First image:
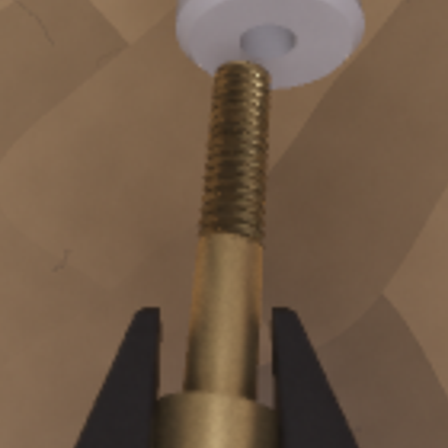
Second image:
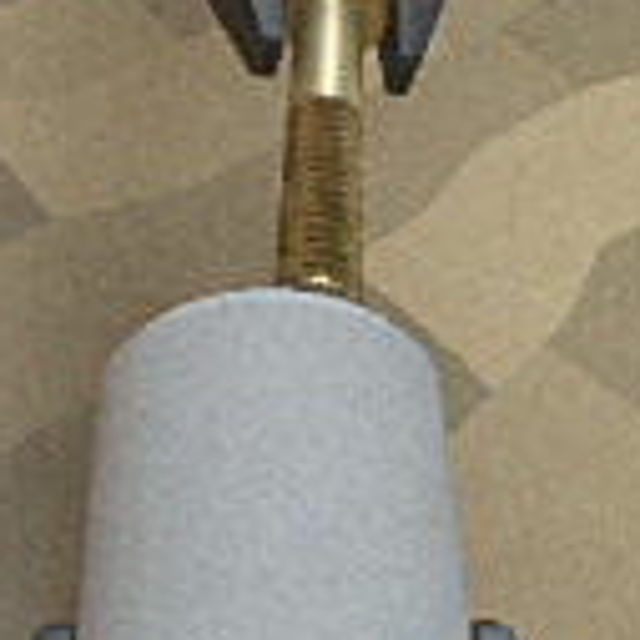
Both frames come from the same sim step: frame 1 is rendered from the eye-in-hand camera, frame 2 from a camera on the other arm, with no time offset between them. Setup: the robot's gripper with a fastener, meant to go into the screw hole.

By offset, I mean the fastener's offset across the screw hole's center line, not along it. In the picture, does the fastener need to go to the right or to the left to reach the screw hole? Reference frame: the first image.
It needs to go to the right.

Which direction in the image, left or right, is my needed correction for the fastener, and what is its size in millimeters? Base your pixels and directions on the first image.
Right, 3.7 mm

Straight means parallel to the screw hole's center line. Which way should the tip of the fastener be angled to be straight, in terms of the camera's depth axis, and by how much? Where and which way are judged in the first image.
Away from the camera, 4°

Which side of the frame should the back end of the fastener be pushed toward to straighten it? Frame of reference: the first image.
Right

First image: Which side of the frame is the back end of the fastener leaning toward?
Left
